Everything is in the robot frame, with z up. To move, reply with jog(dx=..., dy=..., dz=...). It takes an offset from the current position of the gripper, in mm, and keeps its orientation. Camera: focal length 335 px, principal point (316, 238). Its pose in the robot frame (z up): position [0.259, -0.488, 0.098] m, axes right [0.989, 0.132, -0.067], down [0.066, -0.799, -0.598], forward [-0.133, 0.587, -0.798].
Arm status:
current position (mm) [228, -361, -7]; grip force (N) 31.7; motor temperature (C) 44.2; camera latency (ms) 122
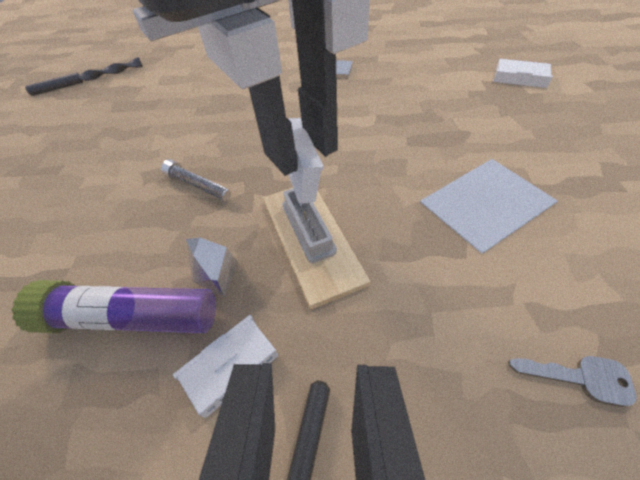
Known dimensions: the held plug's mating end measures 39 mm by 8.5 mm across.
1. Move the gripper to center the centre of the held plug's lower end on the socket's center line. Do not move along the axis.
jog(dx=4, dy=-7, dz=0)
